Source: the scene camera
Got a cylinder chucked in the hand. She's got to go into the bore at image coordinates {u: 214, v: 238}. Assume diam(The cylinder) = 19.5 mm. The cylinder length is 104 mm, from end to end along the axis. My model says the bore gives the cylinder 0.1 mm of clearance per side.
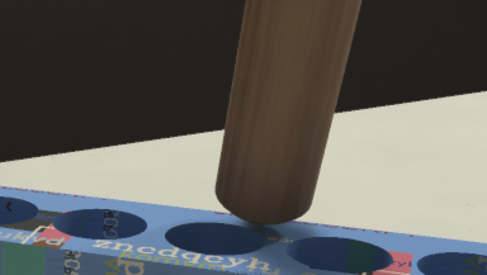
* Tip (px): (261, 201)
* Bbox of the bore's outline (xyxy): [165, 222, 265, 255]
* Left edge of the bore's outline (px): (165, 234)
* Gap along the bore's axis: 5 mm
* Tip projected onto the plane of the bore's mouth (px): (259, 224)
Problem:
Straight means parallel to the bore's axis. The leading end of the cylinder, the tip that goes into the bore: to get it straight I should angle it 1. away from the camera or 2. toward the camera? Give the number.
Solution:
2
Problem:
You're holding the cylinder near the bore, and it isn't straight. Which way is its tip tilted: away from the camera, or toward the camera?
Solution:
away
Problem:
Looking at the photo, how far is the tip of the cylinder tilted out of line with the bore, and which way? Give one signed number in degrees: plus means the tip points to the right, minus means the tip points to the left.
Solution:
-3.9°
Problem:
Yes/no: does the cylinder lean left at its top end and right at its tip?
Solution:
no
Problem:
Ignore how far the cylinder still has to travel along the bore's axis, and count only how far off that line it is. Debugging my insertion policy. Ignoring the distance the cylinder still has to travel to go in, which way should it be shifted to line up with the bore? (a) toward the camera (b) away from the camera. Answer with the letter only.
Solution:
a
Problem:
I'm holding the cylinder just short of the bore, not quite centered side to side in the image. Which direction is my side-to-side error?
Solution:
Rightward.
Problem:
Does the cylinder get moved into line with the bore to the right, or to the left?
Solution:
left
